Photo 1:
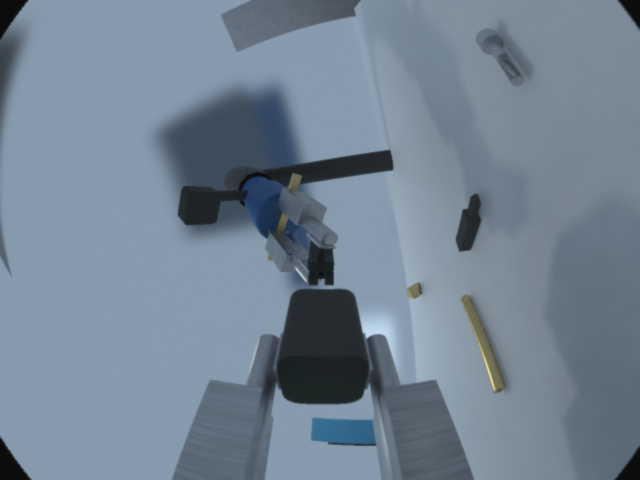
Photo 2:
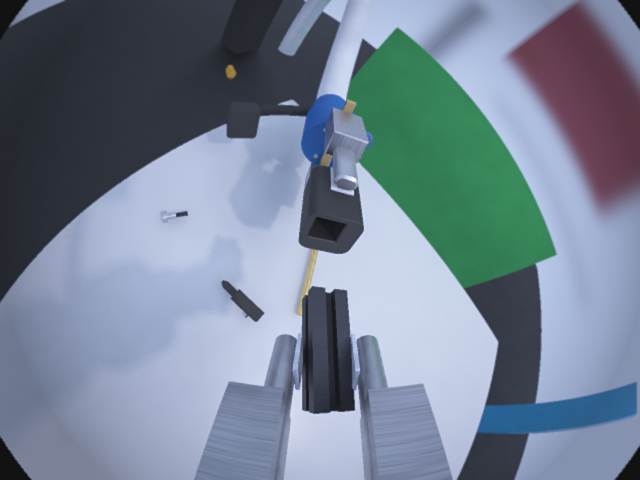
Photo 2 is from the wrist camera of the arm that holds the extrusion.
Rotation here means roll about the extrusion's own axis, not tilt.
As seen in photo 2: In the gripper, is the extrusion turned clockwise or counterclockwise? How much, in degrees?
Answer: 20 deg clockwise

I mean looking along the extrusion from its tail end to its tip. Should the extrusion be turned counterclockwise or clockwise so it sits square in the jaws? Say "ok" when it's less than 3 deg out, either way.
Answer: Counterclockwise

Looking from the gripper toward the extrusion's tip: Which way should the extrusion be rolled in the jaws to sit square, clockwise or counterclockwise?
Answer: Counterclockwise
